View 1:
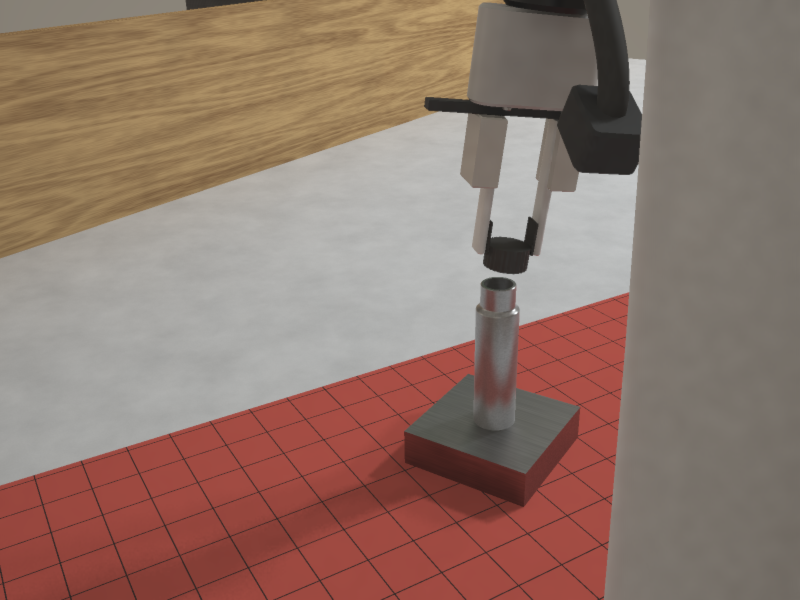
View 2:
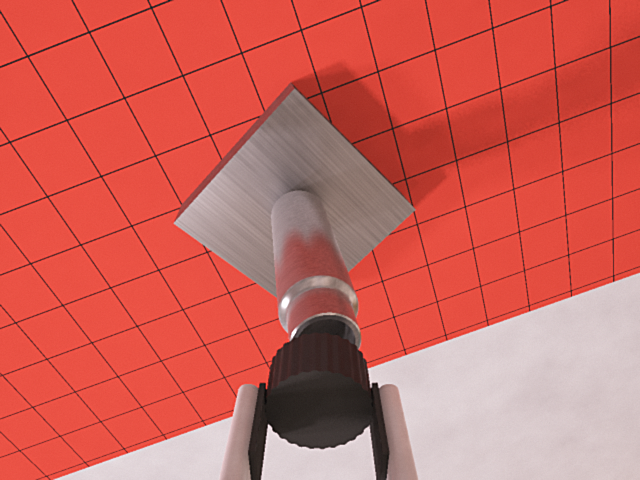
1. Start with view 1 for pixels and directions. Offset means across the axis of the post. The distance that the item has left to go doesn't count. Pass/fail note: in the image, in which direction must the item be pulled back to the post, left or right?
Left
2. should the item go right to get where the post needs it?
no
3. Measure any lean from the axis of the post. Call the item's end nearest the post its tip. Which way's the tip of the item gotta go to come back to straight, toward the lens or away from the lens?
Away
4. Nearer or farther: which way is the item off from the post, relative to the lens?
Farther
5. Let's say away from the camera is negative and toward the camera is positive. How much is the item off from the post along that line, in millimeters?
-1.1 mm
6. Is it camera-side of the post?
No.
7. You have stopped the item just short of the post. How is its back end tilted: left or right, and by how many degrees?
Right, 7°
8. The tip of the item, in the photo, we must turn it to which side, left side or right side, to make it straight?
right
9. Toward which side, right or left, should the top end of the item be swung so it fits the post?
left
